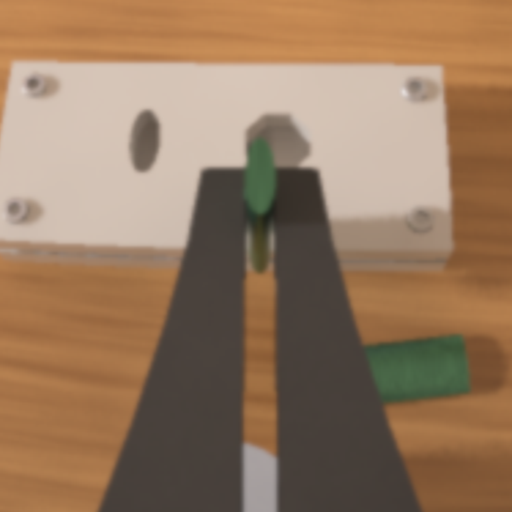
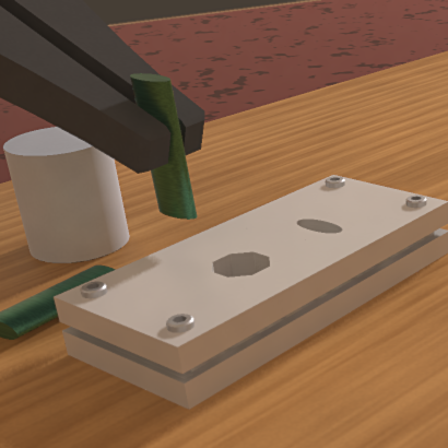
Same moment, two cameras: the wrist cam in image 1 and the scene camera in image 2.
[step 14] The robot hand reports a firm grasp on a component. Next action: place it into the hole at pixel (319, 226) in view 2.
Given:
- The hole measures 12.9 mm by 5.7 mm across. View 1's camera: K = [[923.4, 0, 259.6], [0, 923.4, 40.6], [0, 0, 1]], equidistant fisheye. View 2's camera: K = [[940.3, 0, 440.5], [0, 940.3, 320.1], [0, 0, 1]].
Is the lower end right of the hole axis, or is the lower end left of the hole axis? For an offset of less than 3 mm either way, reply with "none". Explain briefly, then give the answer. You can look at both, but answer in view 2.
Lower end at (178, 213), hole at (319, 226)
Gap along the axis ≈ 6.2 mm
Pushed straight in, it lands at (182, 239)
Its miss has a component of 137.4 px left
Scale that way ≈ 4.54 px/mm
Offset = 137.4 / 4.54 = 30.3 mm
So: Left

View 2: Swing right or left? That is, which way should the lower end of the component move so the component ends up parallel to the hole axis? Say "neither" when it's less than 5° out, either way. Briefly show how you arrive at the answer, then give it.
Lower end at (178, 213)
20 mm back along its center line: (159, 124)
If it were straight, that would be at (162, 123)
The difference has a component of 2.9 px left
At about 4.96 px/mm, that's 2.9 / 4.96 = 0.6 mm
Its top leans asin(0.6 / 20) = 2° that way, so its lower end points right
So: neither

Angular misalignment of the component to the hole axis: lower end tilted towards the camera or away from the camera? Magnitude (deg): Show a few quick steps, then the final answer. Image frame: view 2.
If it were straight, the component would be seen about 70° from end-on
It's seen about 68° from end-on
Its top leans 70 - 68 = 2° towards the camera, so its lower end points away from the camera
So: Away, 2°
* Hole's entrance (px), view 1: (144, 140)
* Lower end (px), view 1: (260, 241)
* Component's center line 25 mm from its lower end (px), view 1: (260, 187)
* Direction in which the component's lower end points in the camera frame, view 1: [0.00, 0.50, 0.86]
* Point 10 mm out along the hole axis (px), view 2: (315, 184)
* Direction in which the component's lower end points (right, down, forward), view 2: [0.05, 0.86, 0.50]
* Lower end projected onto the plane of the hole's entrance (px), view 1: (261, 252)

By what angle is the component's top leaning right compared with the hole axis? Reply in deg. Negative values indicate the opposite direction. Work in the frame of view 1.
2

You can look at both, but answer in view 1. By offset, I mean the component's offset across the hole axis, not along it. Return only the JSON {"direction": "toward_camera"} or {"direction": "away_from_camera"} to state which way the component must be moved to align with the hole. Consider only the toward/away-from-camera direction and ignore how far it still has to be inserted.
{"direction": "away_from_camera"}

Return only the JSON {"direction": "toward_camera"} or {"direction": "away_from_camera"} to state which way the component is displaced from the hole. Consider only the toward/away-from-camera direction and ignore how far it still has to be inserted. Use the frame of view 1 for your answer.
{"direction": "toward_camera"}

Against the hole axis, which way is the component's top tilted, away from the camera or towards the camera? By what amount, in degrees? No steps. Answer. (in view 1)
Towards, 1°
